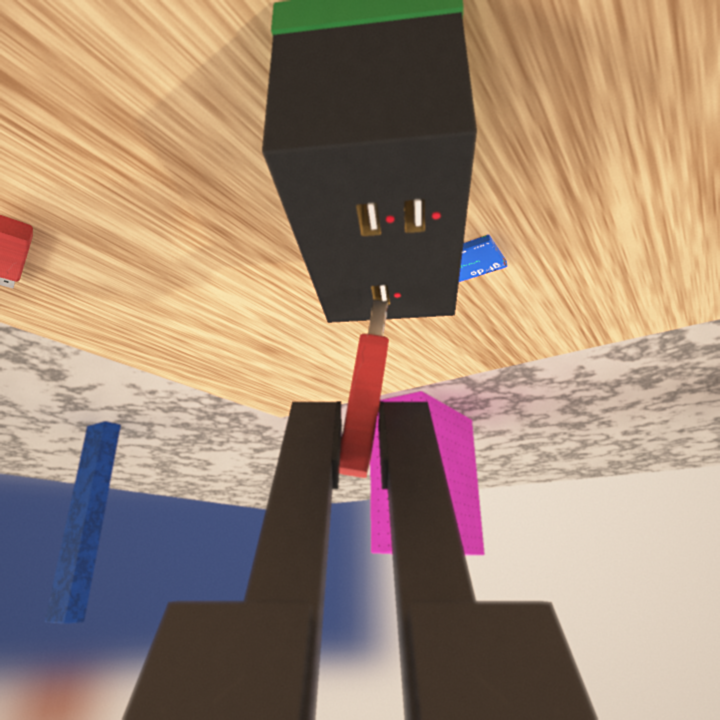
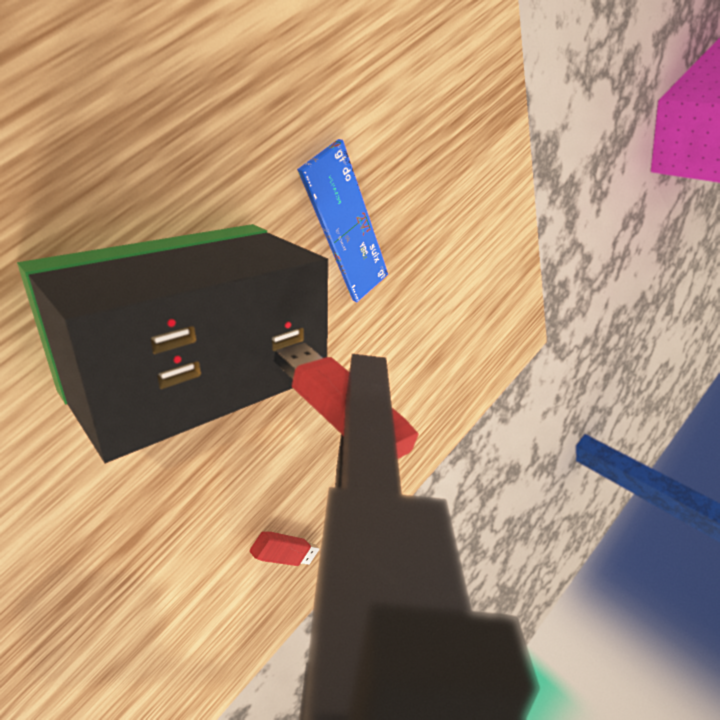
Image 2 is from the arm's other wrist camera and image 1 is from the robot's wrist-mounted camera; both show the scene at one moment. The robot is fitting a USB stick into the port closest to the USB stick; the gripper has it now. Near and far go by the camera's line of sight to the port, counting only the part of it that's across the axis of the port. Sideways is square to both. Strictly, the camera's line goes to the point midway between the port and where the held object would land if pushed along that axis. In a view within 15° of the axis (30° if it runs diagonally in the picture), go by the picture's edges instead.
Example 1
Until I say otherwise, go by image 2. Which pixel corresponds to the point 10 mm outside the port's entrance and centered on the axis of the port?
x=305, y=350
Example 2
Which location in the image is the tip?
x=289, y=351
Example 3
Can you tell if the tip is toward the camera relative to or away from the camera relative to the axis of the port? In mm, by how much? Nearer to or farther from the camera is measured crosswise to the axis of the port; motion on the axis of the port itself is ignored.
toward, 3.3 mm
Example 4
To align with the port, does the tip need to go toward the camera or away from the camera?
away
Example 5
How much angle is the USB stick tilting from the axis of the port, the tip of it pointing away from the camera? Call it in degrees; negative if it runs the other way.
-8
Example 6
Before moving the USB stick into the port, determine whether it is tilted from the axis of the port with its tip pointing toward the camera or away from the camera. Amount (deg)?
toward, 8 deg
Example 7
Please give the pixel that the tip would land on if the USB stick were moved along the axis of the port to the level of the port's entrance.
x=276, y=343
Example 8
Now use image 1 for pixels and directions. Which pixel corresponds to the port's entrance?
x=380, y=295
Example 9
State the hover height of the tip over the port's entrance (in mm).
7.4 mm
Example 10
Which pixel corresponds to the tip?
x=379, y=308
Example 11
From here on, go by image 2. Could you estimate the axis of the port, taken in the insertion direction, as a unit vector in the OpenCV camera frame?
[-0.66, -0.40, 0.64]
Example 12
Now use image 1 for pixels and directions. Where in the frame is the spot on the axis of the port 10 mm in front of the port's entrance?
x=381, y=322
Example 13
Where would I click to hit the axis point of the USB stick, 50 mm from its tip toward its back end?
x=353, y=467
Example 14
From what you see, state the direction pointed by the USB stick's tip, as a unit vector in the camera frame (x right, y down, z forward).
[0.16, -0.92, 0.34]
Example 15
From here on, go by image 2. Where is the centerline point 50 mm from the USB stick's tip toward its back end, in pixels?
x=396, y=446
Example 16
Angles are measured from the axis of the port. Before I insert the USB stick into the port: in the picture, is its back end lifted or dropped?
Dropped
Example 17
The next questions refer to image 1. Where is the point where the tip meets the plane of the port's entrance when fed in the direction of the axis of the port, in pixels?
x=379, y=288
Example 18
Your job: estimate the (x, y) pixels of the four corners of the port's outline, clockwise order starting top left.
x=371, y=286, x=387, y=285, x=390, y=304, x=374, y=305
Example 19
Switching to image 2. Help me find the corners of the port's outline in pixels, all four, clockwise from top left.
x=271, y=337, x=303, y=327, x=303, y=340, x=272, y=351
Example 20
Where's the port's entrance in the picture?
x=288, y=339
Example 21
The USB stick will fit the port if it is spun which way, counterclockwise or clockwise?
counterclockwise
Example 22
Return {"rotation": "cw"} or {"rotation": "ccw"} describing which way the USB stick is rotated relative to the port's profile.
{"rotation": "cw"}
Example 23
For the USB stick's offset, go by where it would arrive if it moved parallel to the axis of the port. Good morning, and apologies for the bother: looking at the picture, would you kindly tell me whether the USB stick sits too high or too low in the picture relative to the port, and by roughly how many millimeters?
Too low, by 3.3 mm
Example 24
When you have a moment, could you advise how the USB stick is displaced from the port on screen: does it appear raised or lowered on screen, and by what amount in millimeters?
Lowered, 3.3 mm
